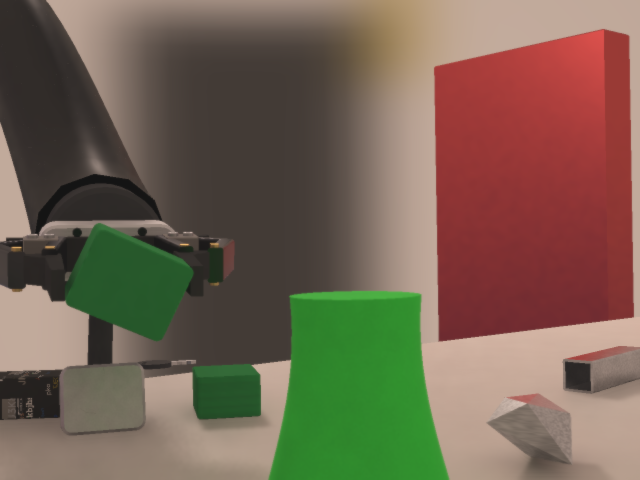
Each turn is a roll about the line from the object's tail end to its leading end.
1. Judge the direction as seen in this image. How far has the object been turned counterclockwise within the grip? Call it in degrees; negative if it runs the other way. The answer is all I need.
-25

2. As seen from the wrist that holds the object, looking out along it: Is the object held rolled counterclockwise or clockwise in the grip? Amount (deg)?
25 degrees counterclockwise

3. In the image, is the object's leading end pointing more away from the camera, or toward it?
toward

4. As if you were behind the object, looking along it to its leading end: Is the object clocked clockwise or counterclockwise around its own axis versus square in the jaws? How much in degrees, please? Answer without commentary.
25 degrees counterclockwise
